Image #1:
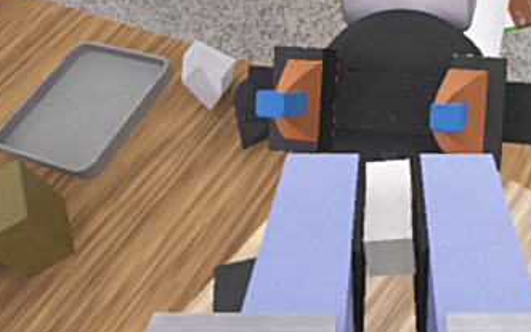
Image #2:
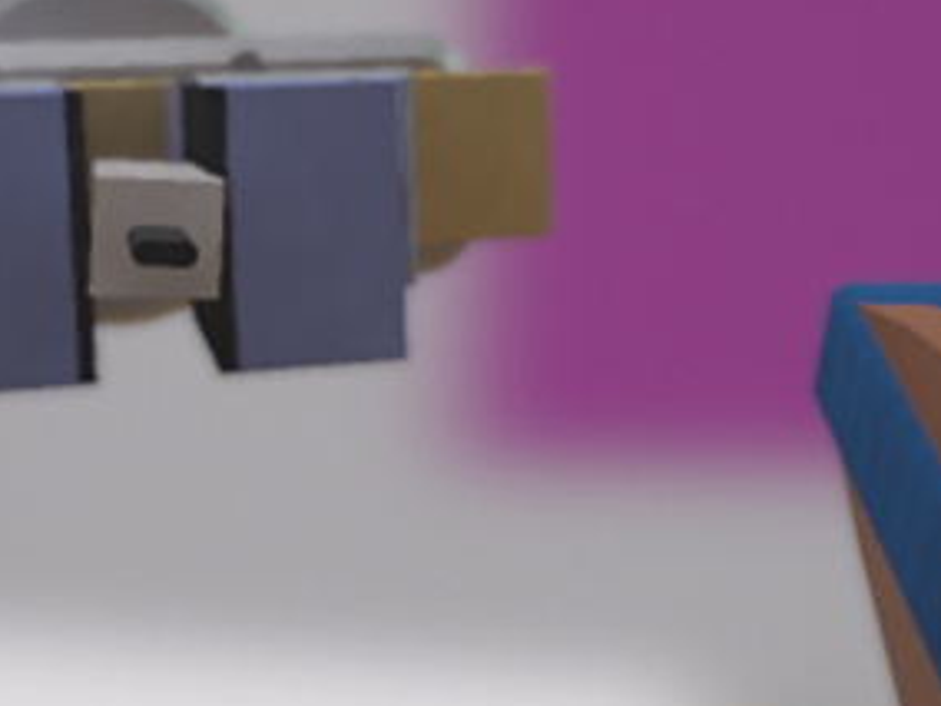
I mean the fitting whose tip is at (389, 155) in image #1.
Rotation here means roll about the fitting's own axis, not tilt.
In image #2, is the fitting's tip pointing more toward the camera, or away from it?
Toward
